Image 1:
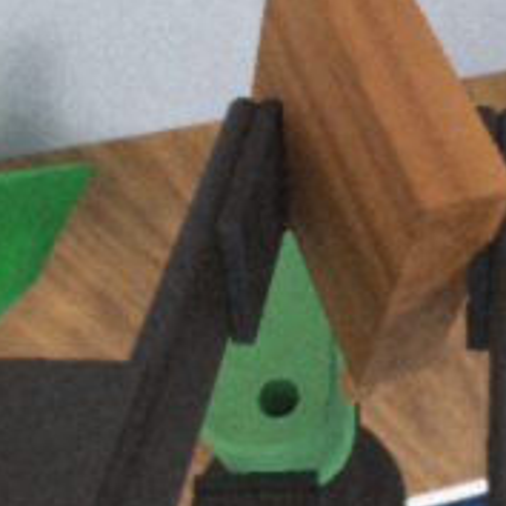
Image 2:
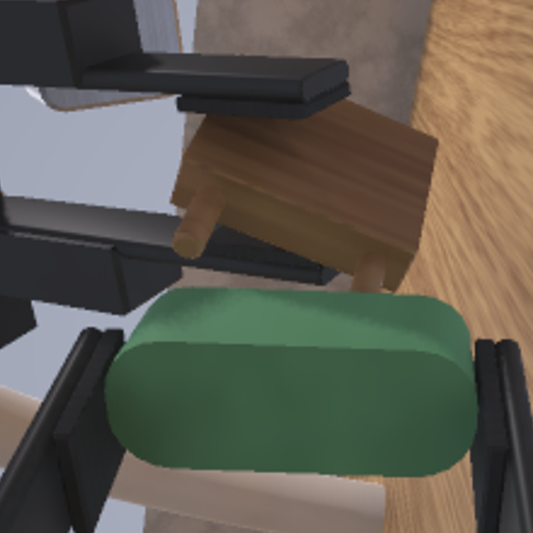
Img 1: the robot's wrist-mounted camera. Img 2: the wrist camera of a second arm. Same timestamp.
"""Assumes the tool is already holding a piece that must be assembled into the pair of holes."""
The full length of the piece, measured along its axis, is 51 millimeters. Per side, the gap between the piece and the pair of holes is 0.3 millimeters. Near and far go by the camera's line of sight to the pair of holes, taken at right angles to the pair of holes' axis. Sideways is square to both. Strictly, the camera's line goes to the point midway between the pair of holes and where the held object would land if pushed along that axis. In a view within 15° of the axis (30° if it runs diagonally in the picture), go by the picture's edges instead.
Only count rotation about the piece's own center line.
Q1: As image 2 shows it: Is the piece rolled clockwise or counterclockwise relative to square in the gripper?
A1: clockwise
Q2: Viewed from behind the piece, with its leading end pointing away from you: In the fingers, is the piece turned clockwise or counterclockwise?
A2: counterclockwise
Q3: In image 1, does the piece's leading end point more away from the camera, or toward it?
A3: away
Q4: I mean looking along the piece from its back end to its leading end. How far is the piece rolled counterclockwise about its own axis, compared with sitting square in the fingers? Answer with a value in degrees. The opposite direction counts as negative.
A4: 27.1
